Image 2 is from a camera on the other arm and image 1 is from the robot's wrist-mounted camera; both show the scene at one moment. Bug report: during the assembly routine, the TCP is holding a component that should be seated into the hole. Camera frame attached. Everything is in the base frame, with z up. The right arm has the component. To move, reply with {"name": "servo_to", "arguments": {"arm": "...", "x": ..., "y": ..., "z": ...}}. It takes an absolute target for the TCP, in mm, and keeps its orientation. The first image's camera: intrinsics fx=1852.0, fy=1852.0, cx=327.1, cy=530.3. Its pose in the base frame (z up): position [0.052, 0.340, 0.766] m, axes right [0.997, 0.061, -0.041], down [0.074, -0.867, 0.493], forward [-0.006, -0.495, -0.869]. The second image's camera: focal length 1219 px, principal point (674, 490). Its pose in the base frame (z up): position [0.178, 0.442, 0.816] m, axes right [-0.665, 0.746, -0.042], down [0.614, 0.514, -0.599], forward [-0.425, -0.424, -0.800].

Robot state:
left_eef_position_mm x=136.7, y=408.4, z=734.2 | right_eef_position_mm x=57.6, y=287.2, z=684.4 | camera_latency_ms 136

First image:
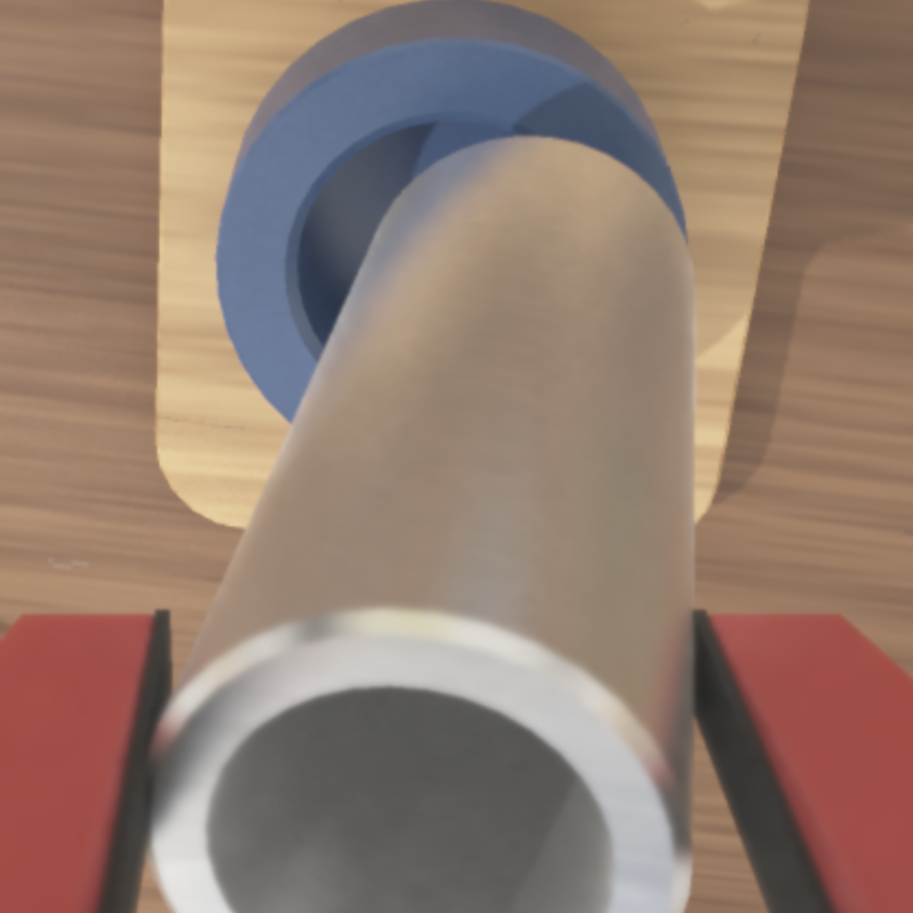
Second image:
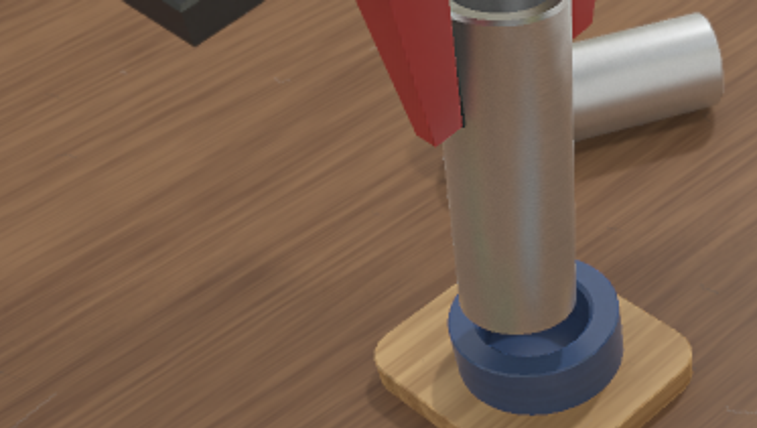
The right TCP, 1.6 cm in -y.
{"name": "servo_to", "arguments": {"arm": "right", "x": 57.6, "y": 271.2, "z": 684.4}}

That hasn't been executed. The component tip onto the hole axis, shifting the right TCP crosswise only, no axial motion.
{"name": "servo_to", "arguments": {"arm": "right", "x": 52.3, "y": 284.4, "z": 684.4}}
